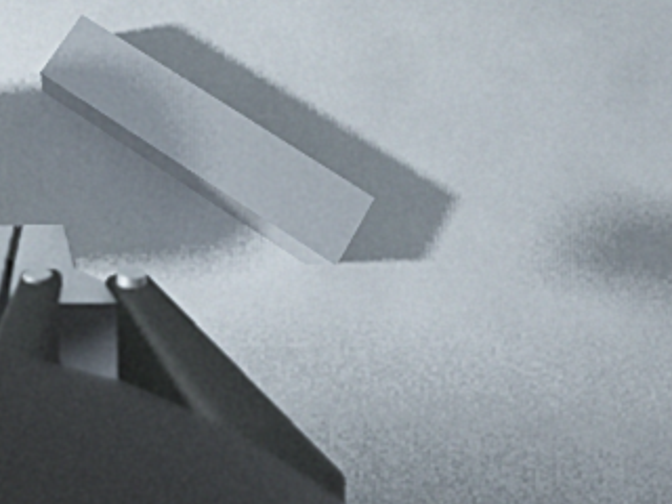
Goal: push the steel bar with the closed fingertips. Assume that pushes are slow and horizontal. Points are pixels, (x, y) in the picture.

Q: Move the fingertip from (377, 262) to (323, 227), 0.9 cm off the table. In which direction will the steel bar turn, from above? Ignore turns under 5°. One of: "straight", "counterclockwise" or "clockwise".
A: straight
